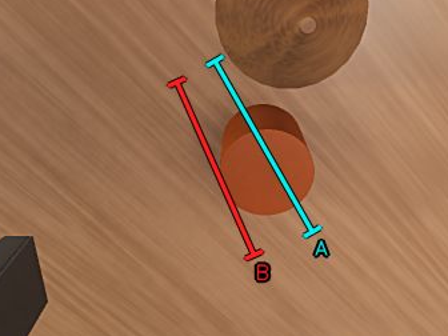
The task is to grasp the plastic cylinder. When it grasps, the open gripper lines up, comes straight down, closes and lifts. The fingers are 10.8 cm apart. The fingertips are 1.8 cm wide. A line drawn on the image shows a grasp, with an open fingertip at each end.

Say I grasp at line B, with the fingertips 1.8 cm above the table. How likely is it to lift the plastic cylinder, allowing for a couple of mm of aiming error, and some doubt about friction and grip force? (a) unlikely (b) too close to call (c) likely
a
